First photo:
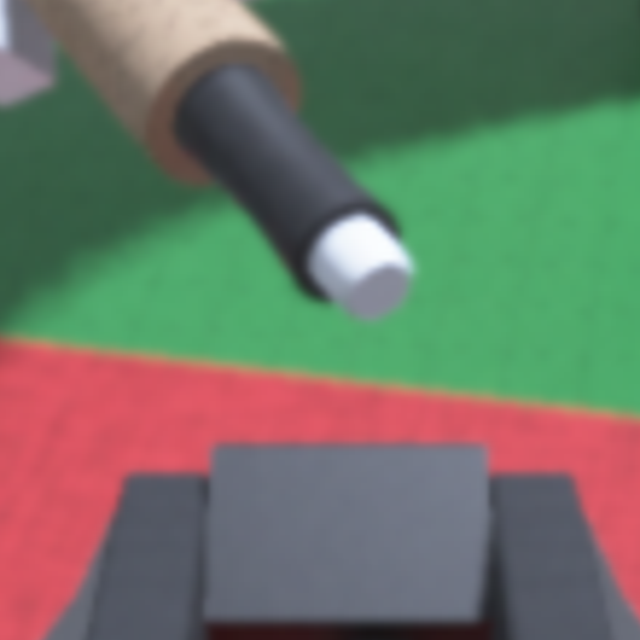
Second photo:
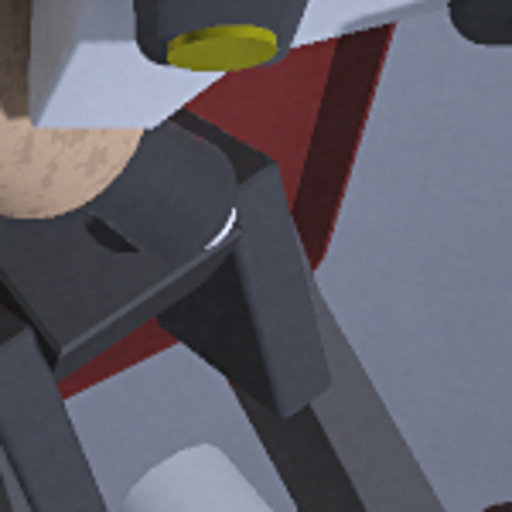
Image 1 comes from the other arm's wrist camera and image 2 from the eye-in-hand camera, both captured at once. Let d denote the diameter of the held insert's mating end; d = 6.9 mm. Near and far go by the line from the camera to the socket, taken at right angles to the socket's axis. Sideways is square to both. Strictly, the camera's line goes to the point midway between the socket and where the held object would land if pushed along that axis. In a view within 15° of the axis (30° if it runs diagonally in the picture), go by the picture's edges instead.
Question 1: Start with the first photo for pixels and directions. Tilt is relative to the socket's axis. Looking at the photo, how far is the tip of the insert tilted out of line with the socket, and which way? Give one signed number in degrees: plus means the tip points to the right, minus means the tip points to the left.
28°

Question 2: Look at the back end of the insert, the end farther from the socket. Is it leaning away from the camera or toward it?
Away

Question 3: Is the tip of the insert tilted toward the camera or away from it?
toward

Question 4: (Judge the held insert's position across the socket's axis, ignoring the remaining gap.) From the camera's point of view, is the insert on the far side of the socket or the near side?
The near side
